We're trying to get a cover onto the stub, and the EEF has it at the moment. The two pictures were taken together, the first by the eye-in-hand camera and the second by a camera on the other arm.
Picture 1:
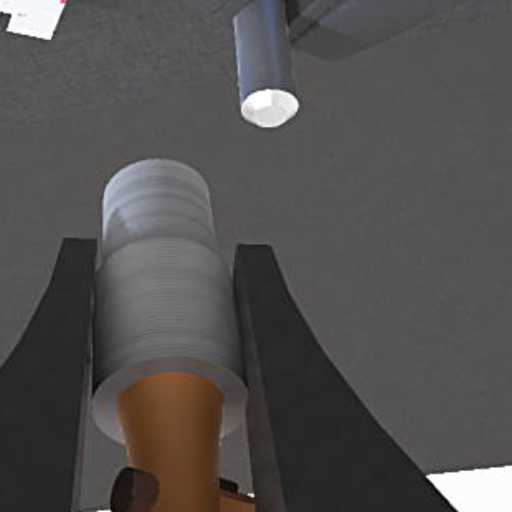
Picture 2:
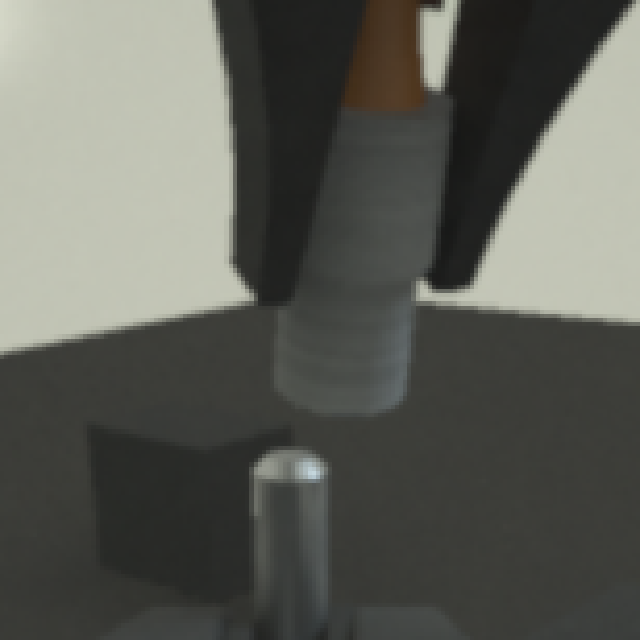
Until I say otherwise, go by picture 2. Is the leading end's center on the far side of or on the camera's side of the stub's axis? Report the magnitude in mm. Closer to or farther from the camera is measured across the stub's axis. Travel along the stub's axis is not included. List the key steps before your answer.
Picture 2: leading end at [339, 386], stub at [290, 456]
Picture 1: leading end at [156, 198], stub at [270, 116]
Let g be the gap along the axis, d the offset away from picture 2's camera, and s the offset to the right in picture 2
s ≈ 4.2 mm
In picture 2 it looks 6.3 mm out along the axis: 0.96 g + 0.28 d - 0.01 s = 6.3
In picture 1 it looks -13.7 mm across the axis (right is positive): -0.62 d - 0.79 s = -13.7
Solving: g = 1.7 mm, d = 16.7 mm
Answer: 16.7 mm to the far side
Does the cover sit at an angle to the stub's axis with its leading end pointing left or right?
left
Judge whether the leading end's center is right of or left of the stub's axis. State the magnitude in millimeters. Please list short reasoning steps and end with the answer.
Leading end at [339, 386], stub at [290, 456]
Gap along the axis ≈ 1.6 mm
Pushed straight on, it lands at [339, 403]
Its miss has a component of 49.2 px right
Scale that way ≈ 11.72 px/mm
Offset = 49.2 / 11.72 = 4.2 mm
Answer: 4.2 mm right
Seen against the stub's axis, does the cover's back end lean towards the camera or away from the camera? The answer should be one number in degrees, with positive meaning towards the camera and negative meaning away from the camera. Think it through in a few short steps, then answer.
If it were straight, the cover would be seen about 77° from end-on
It's seen about 62° from end-on
Its back end leans 77 - 62 = 15° towards the camera, so its leading end points away from the camera
Answer: +15
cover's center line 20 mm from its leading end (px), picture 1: [166, 338]
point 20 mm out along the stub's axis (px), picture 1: [289, 294]
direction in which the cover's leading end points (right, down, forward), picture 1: [-0.04, -0.61, 0.79]
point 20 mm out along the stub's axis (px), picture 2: [286, 204]
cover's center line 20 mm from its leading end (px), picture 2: [360, 180]
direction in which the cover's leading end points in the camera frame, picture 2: [-0.10, 0.89, 0.45]
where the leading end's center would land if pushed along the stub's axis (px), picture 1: [156, 186]
